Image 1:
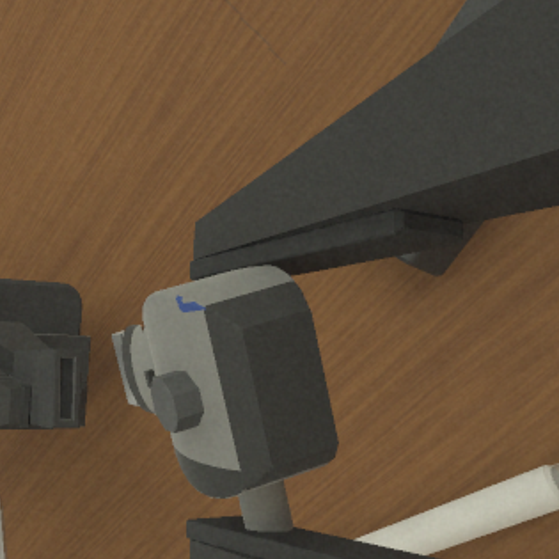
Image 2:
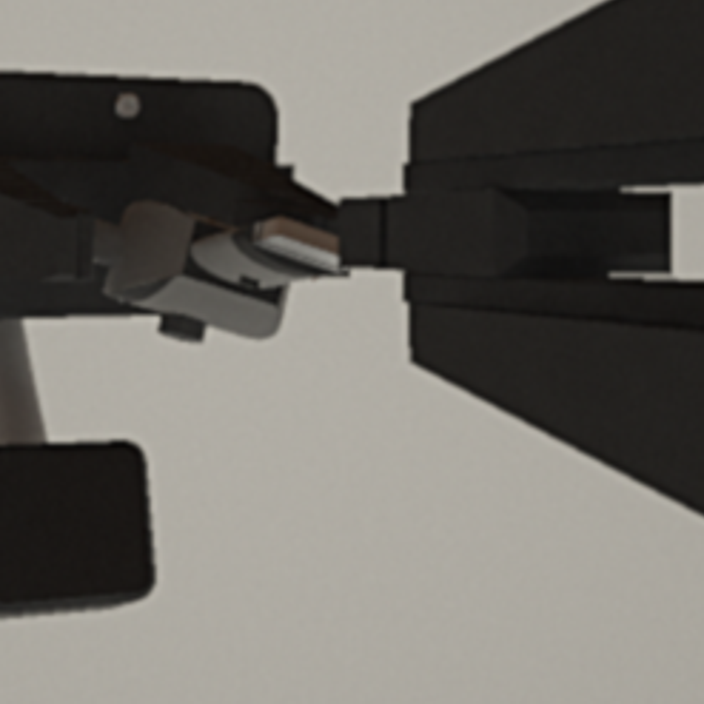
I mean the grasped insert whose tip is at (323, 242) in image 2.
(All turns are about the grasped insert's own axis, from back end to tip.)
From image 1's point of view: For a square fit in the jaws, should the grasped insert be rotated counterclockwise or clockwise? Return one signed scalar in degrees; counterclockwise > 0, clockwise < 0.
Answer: -17.0
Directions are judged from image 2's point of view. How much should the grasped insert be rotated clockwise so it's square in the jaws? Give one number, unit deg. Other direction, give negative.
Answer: -17.0
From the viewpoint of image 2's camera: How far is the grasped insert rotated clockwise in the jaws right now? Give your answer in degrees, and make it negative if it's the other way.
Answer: 17.0
